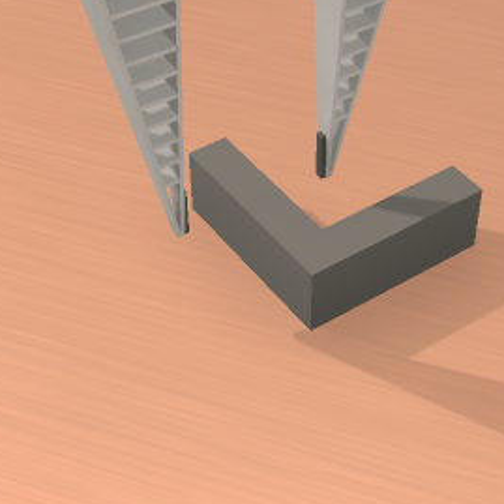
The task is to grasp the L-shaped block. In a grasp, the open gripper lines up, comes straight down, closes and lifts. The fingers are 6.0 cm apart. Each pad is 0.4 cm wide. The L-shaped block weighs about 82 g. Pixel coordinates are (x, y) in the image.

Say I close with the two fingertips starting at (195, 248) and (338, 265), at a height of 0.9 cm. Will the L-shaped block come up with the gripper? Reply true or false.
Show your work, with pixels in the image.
Way in: a finger hits the L-shaped block at (343, 228).
Answer: false
